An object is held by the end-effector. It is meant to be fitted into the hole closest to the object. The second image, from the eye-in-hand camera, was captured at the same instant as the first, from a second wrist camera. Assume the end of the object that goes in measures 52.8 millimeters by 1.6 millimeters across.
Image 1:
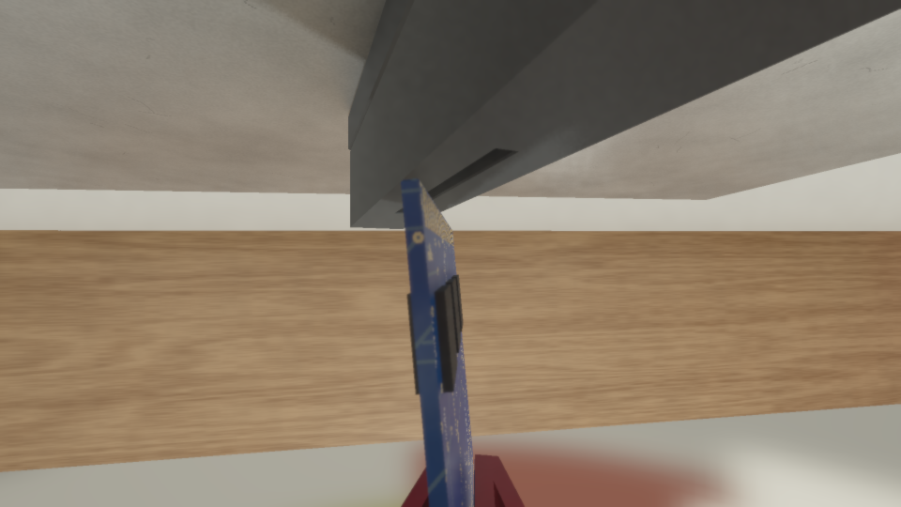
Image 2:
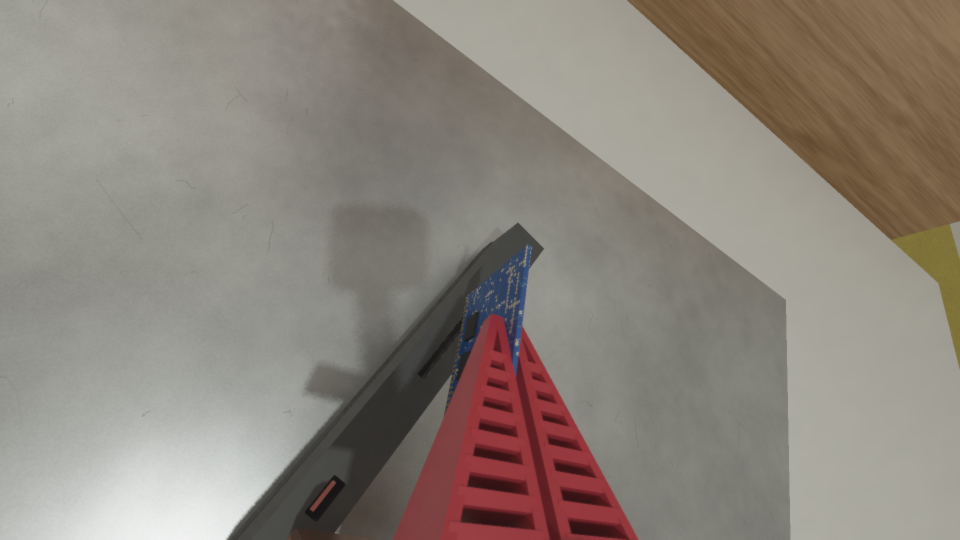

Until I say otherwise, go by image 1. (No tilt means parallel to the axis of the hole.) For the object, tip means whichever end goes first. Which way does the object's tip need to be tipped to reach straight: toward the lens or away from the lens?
Away from the lens, by 2°.
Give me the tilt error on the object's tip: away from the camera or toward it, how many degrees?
Toward the camera, 2°
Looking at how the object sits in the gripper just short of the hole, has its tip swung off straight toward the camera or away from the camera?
Its tip has swung 2° toward the camera.
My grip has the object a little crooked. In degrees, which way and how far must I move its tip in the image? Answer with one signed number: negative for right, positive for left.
-4°
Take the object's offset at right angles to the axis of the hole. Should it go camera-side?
No.
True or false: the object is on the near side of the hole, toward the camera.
True
